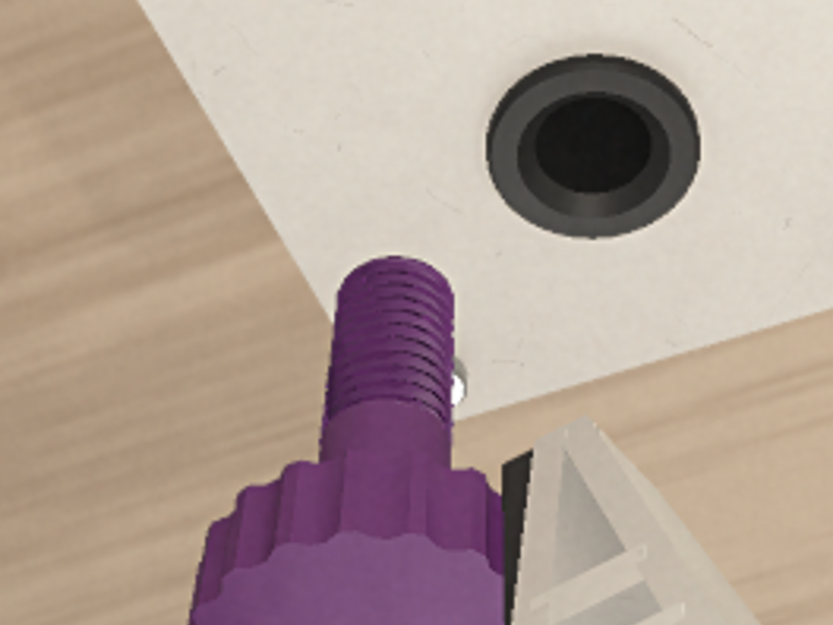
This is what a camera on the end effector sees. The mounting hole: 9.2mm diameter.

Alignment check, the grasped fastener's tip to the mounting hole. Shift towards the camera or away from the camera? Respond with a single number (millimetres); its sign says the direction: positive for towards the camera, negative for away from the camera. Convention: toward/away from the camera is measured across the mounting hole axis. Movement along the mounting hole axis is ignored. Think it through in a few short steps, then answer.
Tip at (395, 299), mounting hole at (593, 156)
Gap along the axis ≈ 20.2 mm
Pushed straight in, it lands at (414, 130)
Its miss has a component of 22.2 px towards the camera
Scale that way ≈ 10.72 px/mm
Offset = 22.2 / 10.72 = 2.1 mm
Answer: -2.1
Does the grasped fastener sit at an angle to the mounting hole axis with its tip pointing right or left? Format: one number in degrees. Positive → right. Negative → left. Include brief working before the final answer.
Tip at (395, 299)
20 mm back along its center line: (380, 527)
If it were straight, that would be at (371, 526)
The difference has a component of 9.5 px right
At about 17.86 px/mm, that's 9.5 / 17.86 = 0.5 mm
Its rear end leans asin(0.5 / 20) = 1° that way, so its tip points left
Answer: -1
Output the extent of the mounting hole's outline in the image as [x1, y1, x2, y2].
[535, 107, 652, 204]
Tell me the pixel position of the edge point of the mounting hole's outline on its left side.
(535, 155)
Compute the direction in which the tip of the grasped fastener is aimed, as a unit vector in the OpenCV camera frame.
[-0.07, -0.56, 0.83]
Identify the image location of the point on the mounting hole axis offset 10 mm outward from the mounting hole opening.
(597, 235)
